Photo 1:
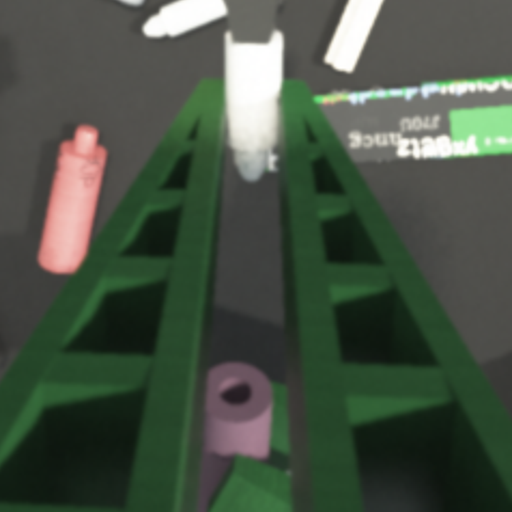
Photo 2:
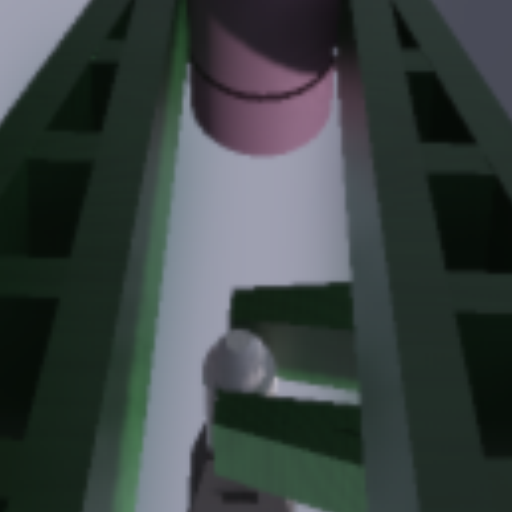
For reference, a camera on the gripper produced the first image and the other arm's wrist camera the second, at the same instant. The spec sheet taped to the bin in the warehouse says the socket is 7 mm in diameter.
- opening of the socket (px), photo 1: (235, 391)
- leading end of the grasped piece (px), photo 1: (251, 176)
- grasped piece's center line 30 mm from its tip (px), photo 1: (254, 28)
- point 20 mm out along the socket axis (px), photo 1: (239, 312)
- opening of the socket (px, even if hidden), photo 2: (261, 96)
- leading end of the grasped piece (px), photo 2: (238, 340)
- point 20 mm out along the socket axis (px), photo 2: (258, 204)
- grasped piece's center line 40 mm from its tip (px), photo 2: (241, 470)
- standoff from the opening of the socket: 50.0 mm
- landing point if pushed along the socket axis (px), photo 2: (240, 101)
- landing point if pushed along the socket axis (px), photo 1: (240, 383)
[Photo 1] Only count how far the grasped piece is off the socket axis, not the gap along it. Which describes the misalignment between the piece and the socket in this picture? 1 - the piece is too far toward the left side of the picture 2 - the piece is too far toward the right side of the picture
2
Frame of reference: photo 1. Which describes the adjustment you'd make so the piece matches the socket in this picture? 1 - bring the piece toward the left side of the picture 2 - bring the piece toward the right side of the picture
1
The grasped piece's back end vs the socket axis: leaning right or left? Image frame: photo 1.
left
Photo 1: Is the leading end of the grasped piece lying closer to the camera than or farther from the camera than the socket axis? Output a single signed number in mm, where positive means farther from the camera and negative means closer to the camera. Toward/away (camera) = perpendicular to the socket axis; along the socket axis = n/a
2.2
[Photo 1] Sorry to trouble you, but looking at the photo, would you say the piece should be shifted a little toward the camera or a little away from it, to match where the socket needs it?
toward
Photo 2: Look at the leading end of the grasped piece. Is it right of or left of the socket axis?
left
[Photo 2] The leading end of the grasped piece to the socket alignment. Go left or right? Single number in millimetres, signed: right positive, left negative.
2.3
